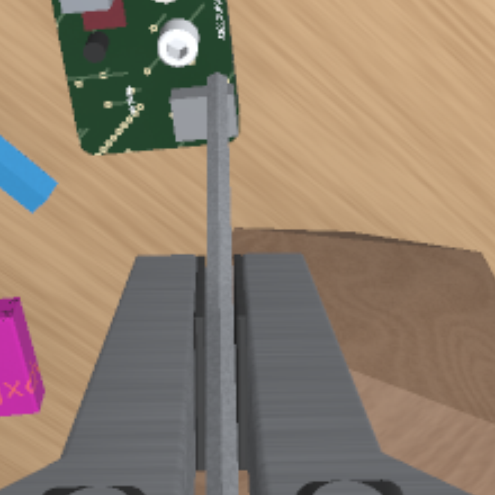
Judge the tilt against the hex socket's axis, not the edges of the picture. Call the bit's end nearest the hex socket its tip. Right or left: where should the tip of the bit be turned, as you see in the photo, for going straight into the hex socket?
right
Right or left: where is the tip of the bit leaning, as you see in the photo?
left
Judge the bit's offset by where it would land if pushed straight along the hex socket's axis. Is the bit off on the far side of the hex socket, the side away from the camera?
Yes
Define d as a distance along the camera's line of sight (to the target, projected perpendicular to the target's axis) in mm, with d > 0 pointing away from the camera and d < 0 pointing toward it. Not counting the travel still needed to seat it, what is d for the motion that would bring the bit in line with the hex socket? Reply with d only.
-2
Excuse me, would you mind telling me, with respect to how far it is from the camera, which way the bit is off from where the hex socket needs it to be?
Too far from the camera
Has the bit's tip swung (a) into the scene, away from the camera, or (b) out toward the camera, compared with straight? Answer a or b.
b
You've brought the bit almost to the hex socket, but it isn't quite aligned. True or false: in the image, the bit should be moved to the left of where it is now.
True
